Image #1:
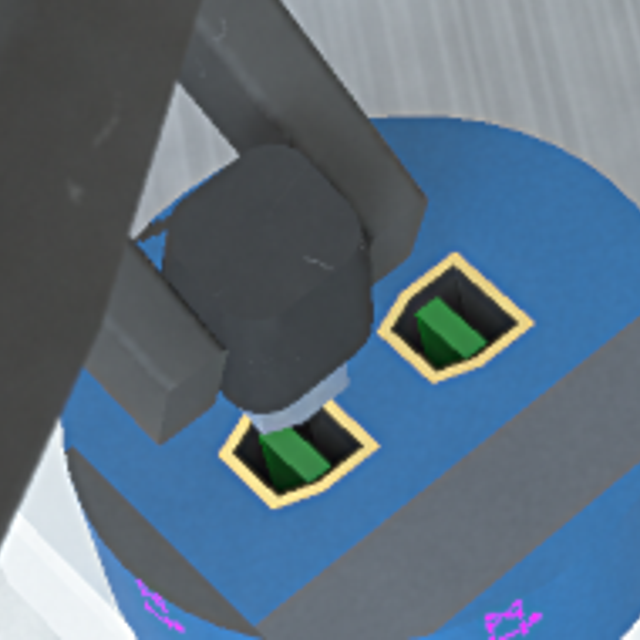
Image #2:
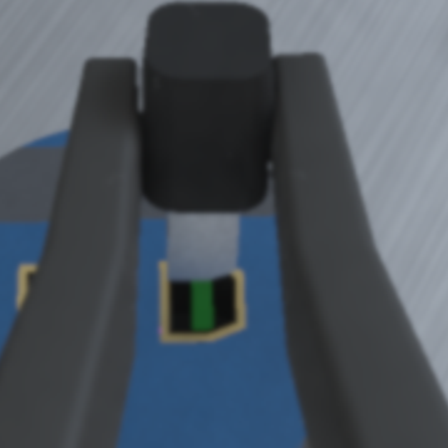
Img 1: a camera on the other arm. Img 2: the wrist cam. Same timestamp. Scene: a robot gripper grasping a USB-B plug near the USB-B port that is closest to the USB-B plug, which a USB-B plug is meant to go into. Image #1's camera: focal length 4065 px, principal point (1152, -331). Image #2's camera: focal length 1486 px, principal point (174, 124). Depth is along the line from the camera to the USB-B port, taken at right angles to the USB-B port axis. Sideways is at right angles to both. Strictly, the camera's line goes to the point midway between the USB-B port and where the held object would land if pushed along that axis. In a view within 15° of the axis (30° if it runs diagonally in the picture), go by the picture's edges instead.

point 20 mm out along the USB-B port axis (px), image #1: (252, 302)
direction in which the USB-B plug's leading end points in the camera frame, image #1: [-0.15, 0.51, 0.85]
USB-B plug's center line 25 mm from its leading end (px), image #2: (207, 75)
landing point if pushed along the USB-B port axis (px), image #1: (297, 449)
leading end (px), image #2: (201, 253)

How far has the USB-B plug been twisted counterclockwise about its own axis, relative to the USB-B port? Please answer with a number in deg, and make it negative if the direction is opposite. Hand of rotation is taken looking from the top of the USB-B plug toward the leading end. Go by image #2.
0
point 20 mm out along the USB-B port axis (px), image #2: (199, 211)
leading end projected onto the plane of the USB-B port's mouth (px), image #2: (202, 295)
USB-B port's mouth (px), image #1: (293, 445)

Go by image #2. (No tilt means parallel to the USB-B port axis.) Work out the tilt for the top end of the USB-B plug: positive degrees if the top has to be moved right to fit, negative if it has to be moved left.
-3°

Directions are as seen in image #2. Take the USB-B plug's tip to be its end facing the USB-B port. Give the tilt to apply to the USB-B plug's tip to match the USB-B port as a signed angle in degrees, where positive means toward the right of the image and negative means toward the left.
+3°
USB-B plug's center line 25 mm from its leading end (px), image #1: (266, 255)

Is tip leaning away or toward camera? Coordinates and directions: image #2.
toward

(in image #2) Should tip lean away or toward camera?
away
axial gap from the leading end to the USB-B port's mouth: 10.0 mm
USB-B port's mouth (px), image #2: (202, 300)
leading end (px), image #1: (278, 380)
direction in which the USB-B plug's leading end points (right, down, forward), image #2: [-0.01, 0.74, 0.67]
